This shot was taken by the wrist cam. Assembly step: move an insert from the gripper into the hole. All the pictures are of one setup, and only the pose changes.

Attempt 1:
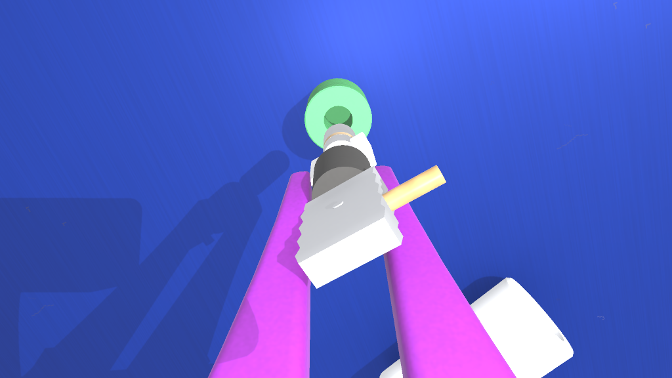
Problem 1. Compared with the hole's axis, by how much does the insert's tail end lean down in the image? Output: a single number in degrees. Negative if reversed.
0

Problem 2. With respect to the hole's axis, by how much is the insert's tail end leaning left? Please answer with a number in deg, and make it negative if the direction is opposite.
0
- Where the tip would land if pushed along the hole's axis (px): [338, 120]

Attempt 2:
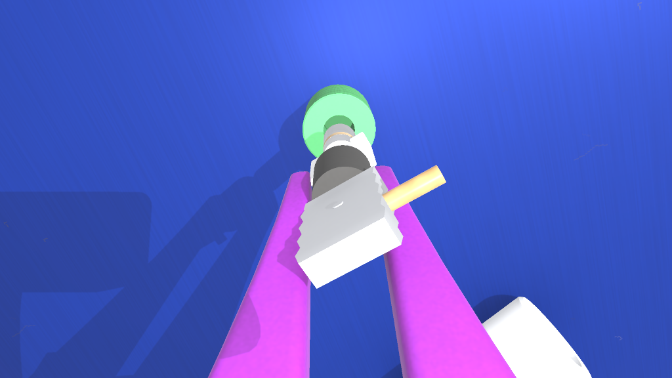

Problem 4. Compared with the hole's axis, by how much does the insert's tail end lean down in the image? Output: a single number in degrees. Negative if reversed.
0

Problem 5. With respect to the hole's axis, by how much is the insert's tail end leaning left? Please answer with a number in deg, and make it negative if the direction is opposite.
0
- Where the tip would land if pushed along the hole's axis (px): [339, 130]

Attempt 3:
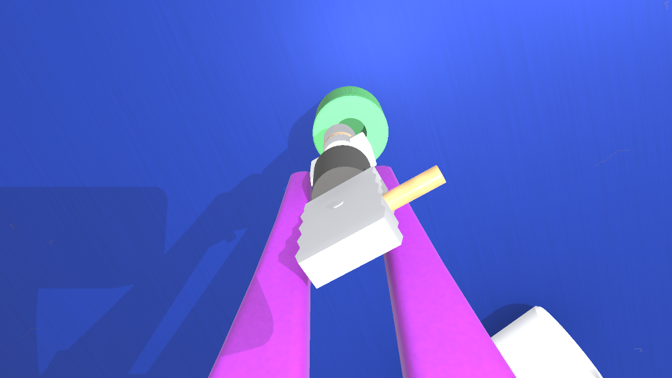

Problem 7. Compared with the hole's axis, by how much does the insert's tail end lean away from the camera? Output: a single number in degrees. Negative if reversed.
0

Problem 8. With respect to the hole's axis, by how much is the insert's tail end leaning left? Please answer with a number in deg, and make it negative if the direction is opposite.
-1
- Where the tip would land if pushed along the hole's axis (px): [339, 134]

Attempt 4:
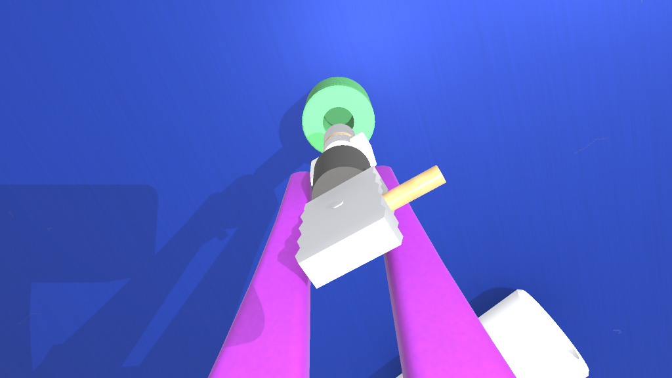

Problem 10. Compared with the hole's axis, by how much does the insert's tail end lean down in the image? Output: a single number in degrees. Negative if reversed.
-1

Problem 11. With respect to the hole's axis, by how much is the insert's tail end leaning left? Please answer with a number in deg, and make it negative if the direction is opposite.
-1
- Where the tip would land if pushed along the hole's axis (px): [339, 128]
